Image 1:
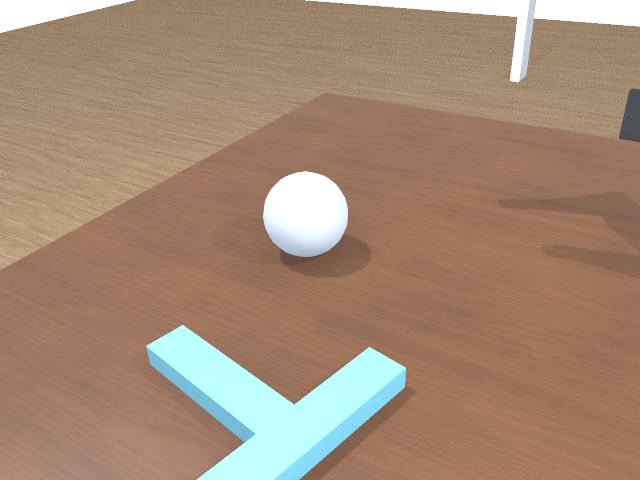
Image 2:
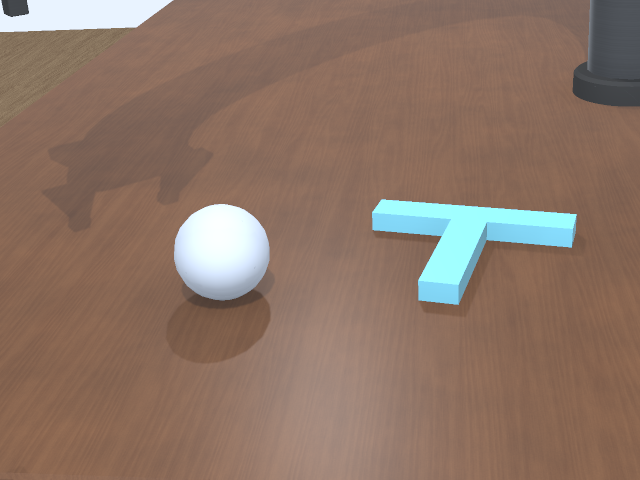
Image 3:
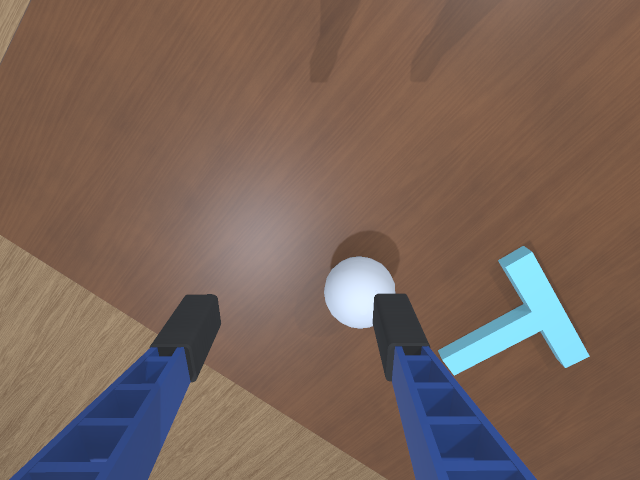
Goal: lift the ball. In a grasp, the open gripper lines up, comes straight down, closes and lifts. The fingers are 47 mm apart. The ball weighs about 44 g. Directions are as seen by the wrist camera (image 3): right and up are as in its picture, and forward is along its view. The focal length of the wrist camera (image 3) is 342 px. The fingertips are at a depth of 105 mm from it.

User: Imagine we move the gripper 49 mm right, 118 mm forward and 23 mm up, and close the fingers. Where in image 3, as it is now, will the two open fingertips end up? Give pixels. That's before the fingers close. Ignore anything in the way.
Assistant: (347, 237) and (420, 237)

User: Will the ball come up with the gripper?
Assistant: No.

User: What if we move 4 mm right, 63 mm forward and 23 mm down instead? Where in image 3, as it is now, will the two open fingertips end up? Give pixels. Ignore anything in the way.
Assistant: (264, 330) and (360, 329)

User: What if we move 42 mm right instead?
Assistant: (357, 310) and (510, 309)

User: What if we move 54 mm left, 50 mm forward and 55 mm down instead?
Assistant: (134, 407) and (237, 407)

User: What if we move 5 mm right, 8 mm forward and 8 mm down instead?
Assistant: (241, 330) and (382, 329)
